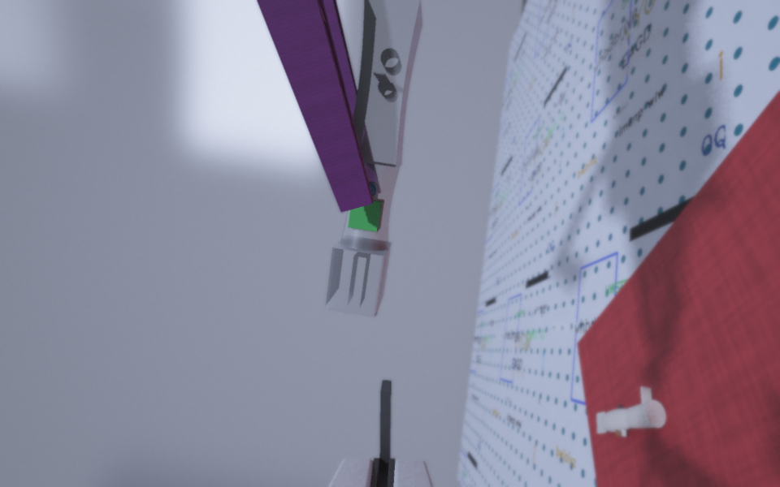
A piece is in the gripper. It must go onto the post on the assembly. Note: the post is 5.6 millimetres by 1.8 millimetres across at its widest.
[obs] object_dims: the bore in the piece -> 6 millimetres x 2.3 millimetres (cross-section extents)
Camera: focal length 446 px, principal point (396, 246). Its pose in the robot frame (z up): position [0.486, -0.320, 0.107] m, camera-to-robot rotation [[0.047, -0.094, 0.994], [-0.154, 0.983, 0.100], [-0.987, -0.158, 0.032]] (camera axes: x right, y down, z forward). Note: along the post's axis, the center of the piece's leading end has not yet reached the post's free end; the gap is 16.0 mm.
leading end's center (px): (356, 302)
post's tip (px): (386, 385)
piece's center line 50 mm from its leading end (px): (395, 15)
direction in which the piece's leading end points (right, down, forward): [-0.15, 0.97, 0.21]
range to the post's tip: 8.9 cm
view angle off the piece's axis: 70°
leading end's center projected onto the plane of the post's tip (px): (355, 384)

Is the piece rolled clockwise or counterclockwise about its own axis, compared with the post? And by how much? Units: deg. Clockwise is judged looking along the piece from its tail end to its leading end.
clockwise, 2°

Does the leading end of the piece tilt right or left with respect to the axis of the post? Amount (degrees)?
left, 7°

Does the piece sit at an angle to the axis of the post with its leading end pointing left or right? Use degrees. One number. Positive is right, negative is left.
-7

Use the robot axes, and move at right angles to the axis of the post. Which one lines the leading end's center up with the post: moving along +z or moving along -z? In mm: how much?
-z, 5.7 mm

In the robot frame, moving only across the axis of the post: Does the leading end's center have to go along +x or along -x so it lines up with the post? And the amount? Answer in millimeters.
0.0 mm

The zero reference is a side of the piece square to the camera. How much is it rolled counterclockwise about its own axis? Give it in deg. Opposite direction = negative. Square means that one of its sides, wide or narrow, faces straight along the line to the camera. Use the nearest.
-7

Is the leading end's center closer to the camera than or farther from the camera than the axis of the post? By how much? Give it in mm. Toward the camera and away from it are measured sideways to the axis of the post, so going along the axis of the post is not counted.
farther, 0.6 mm

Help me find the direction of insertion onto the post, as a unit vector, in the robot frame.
[0.00, 0.99, -0.14]

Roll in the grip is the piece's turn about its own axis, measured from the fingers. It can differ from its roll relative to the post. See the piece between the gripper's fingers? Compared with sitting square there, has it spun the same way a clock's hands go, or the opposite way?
It has spun the same way as a clock's hands, by 3°.

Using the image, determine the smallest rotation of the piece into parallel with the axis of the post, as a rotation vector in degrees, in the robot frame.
[-8, 1, 6]

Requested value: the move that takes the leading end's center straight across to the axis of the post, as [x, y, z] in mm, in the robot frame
[0.0, -0.8, -5.7]

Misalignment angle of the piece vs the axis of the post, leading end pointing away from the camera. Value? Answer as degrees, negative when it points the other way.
7

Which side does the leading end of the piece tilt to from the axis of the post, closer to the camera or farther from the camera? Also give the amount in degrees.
farther, 7°
